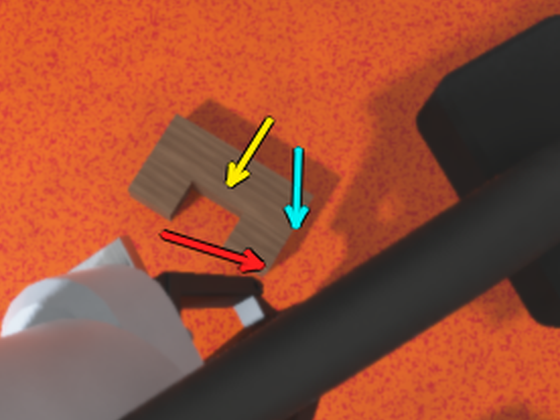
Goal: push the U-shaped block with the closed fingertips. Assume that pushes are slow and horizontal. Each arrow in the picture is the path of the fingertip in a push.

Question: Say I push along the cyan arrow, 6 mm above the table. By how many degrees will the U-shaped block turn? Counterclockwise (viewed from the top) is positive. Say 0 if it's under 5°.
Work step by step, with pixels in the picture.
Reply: The push goes from [298, 150] to [296, 224].
In the picture, it goes mostly down.
The center of mass is at [222, 192].
The push's line passes right of the center of mass.
Pushing down, right of the center of mass, turns it clockwise.
Answer: -27
